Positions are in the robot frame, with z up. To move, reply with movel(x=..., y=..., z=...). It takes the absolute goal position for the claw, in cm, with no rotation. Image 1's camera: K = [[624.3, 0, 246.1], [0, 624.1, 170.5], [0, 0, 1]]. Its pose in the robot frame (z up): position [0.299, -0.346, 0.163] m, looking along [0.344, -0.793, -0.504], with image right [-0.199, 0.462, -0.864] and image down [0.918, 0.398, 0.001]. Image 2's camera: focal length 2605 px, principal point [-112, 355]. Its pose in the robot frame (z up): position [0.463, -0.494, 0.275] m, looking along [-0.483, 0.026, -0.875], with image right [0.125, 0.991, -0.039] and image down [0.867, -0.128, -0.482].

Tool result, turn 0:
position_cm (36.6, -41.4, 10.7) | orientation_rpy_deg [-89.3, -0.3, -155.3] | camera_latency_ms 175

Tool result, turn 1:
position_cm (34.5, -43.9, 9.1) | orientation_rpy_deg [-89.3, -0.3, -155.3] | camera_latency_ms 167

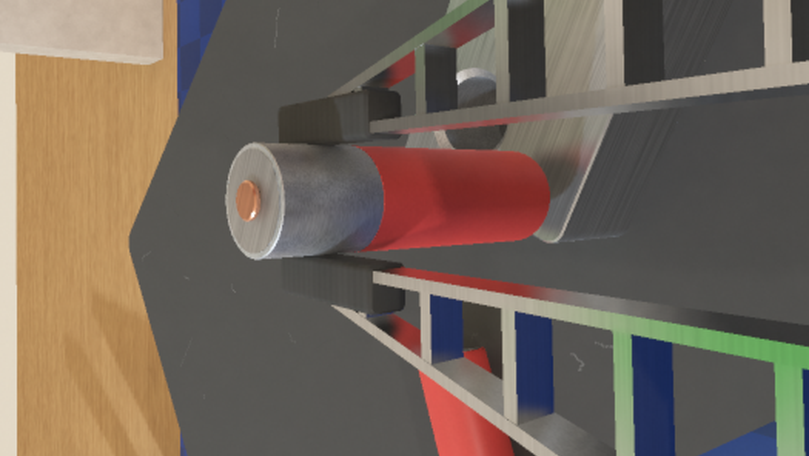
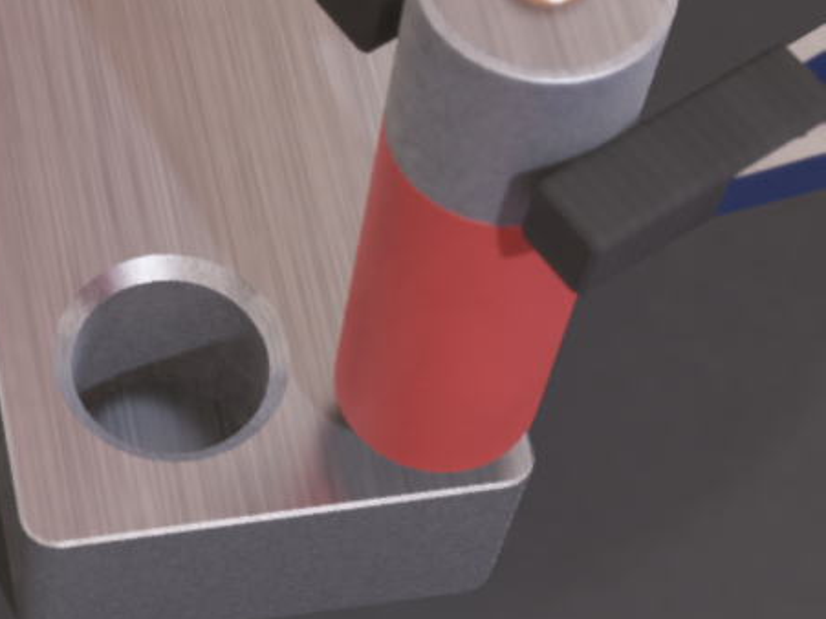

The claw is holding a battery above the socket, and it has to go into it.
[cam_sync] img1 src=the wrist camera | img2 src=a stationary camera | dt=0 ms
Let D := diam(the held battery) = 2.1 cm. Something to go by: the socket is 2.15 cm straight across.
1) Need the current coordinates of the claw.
(34.5, -43.9, 9.1)

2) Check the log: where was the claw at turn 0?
(36.6, -41.4, 10.7)

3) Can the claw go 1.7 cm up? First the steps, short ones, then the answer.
Now at (34.5, -43.9, 9.1)
Move by (0.0, 0.0, 1.7)
x: 34.5 + 0.0 = 34.5
y: -43.9 + 0.0 = -43.9
z: 9.1 + 1.7 = 10.8
Final answer: movel(x=34.5, y=-43.9, z=10.8)

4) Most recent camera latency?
167 ms
